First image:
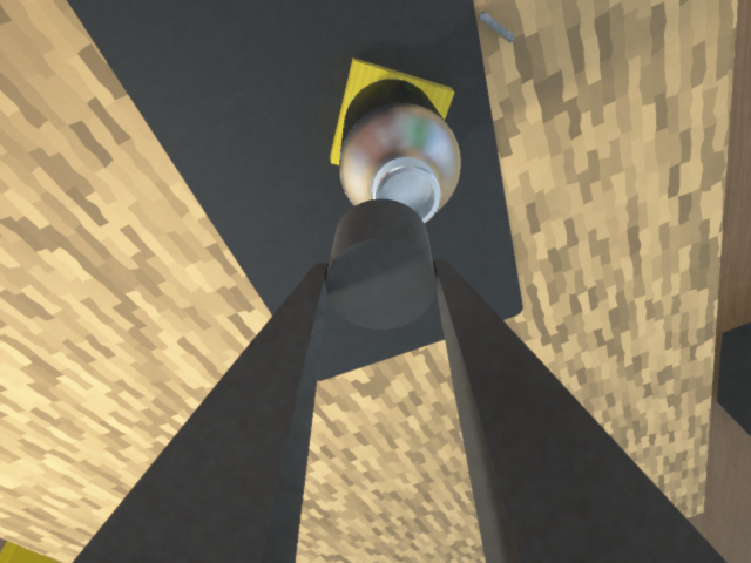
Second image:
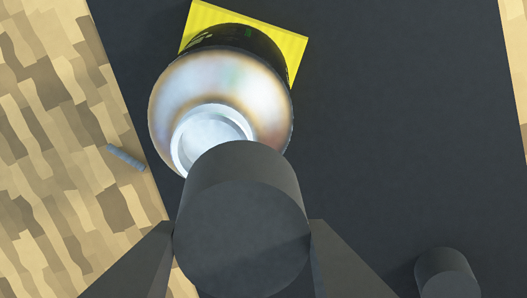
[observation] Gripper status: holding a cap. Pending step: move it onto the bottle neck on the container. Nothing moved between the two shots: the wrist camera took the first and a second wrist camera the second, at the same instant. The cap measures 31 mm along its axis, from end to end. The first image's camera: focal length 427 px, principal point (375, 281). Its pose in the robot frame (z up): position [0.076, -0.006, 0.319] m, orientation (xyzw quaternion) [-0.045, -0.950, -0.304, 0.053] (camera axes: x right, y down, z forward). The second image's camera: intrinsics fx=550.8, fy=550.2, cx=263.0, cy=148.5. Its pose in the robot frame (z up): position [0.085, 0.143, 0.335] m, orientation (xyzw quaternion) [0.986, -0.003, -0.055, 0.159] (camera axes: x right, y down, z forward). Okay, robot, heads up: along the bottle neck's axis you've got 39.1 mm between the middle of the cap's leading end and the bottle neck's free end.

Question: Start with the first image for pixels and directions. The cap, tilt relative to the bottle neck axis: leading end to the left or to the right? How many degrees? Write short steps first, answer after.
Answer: Leading end at (381, 242)
30 mm back along its center line: (380, 286)
If it were straight, that would be at (385, 286)
The difference has a component of 5.1 px to the left
At about 3.07 px/mm, that's 5.1 / 3.07 = 1.7 mm
Its rear end leans asin(1.7 / 30) = 3° that way, so its leading end points to the right
=> Right, 3°
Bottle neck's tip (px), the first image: (407, 198)
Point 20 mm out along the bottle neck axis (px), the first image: (411, 217)
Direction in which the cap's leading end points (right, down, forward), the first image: [0.02, -0.56, 0.83]
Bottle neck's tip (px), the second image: (210, 151)
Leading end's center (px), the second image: (241, 193)
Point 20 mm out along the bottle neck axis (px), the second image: (204, 171)
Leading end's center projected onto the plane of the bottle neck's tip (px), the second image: (247, 150)
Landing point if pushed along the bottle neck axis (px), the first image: (377, 201)
